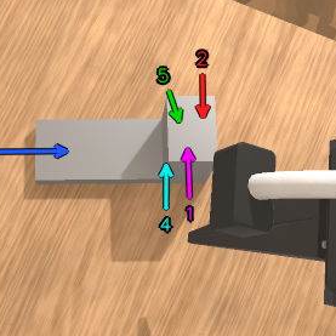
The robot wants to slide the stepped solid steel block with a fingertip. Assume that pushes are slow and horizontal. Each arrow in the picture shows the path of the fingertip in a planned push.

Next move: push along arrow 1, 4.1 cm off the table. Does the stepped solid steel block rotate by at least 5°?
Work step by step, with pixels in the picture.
The push goes from (189, 197) to (187, 150).
In the picture, it goes mostly up.
The center of mass is at (152, 145). Projected to the push's height, it's at (154, 137).
The push's line passes right of the center of mass.
Pushing up, right of the center of mass, turns it counterclockwise.
Answer: Yes.
